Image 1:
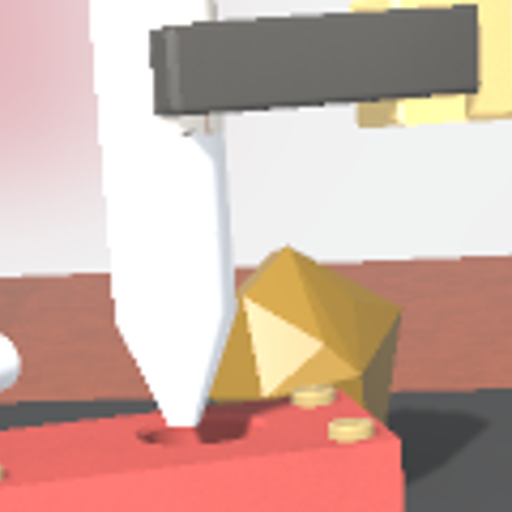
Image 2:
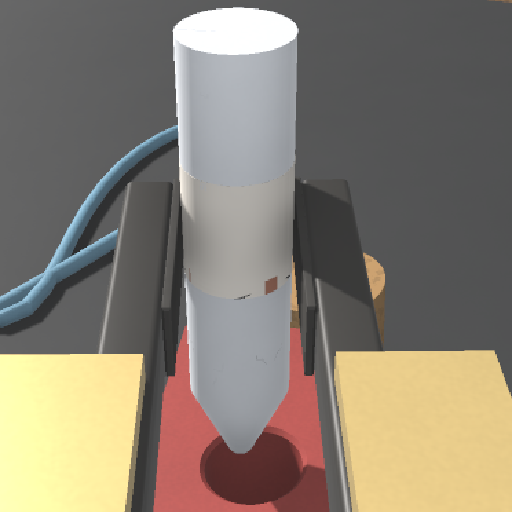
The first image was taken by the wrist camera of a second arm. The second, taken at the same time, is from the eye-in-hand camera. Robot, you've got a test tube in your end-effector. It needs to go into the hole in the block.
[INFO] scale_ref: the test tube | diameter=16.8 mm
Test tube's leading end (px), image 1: (184, 425)
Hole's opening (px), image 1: (201, 429)
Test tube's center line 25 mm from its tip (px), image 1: (170, 242)
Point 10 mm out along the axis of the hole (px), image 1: (195, 359)
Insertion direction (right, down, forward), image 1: [0.08, 0.93, 0.36]
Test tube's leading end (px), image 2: (240, 444)
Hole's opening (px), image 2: (253, 463)
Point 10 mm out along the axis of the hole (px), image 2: (247, 420)
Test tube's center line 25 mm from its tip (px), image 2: (239, 335)
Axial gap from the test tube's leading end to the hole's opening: 1 mm
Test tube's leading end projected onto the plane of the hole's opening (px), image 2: (241, 450)
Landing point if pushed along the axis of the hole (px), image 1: (185, 435)
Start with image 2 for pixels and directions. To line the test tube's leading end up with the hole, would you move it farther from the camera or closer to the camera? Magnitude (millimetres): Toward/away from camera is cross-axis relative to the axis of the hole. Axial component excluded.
3 mm closer
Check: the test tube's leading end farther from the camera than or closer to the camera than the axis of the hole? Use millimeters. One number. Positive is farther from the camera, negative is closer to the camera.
3
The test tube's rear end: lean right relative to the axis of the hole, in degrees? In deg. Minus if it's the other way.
5
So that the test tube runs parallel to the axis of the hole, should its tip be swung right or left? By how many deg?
5° right
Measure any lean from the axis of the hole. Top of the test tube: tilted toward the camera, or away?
Toward
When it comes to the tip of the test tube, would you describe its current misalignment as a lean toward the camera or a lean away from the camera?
Away
